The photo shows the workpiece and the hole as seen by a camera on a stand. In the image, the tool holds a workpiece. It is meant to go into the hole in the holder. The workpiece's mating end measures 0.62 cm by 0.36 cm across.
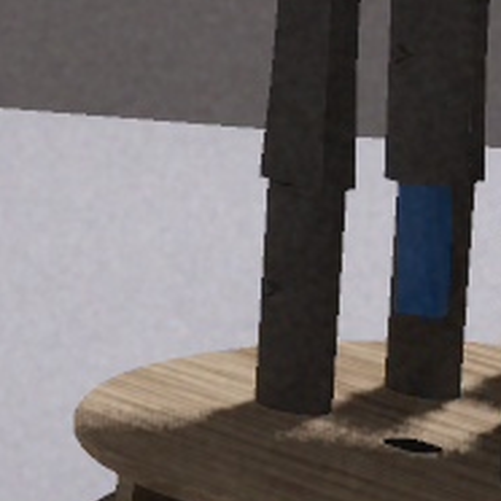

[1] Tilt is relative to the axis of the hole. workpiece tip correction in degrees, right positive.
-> -2

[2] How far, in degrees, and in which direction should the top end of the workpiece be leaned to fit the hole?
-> 2° to the right

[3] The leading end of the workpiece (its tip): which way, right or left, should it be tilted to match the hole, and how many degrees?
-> Left, 2°
